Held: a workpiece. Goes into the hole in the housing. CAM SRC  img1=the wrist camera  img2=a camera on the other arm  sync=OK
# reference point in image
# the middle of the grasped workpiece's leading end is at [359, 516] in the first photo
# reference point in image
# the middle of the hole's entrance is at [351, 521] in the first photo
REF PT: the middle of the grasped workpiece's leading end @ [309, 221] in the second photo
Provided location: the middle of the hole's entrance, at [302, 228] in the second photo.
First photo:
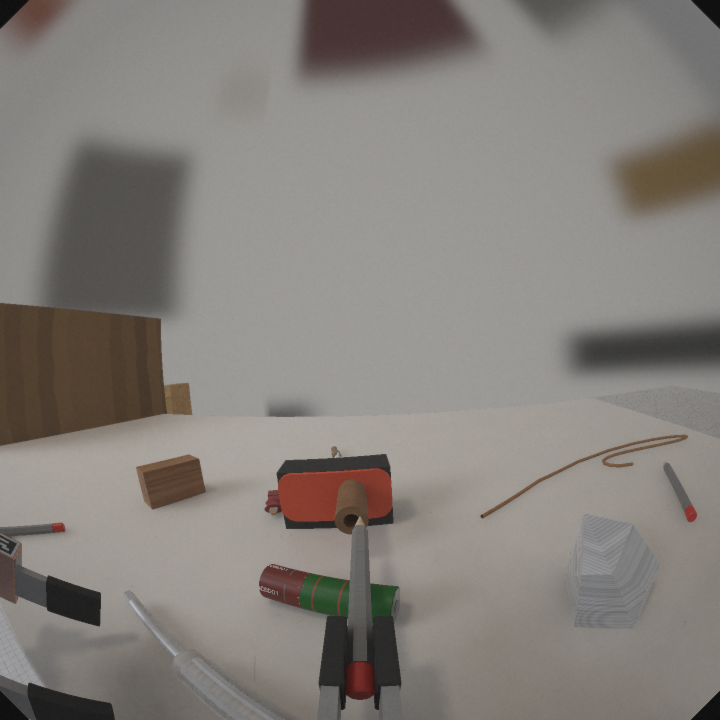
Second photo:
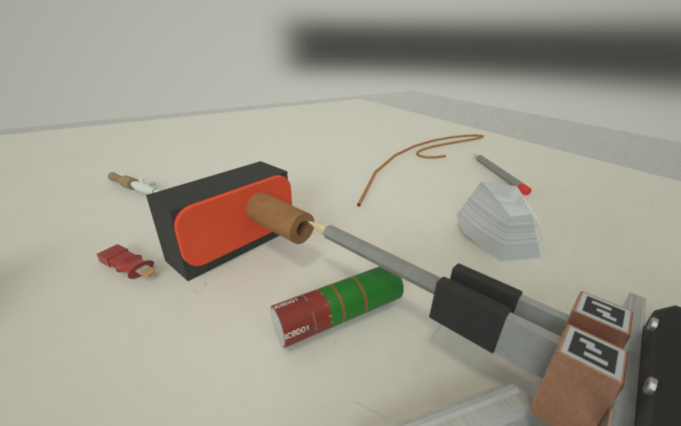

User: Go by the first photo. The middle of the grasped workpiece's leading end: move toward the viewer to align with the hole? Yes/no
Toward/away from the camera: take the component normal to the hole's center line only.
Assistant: No
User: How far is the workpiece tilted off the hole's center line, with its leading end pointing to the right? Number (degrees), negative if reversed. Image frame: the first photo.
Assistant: +1
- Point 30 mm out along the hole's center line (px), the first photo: [350, 549]
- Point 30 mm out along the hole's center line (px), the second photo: [340, 247]
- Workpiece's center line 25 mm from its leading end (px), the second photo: [339, 237]
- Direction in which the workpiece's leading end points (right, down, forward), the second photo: [-0.74, -0.33, 0.58]
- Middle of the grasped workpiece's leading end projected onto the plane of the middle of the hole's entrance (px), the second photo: [308, 221]
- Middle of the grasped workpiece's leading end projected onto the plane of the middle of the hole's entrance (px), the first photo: [359, 516]
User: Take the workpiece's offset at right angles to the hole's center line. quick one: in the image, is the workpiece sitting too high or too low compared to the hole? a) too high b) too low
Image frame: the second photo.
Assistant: a
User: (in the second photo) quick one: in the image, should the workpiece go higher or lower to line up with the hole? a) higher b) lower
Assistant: b
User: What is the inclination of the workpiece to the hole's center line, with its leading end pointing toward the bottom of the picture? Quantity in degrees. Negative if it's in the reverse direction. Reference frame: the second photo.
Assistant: -1
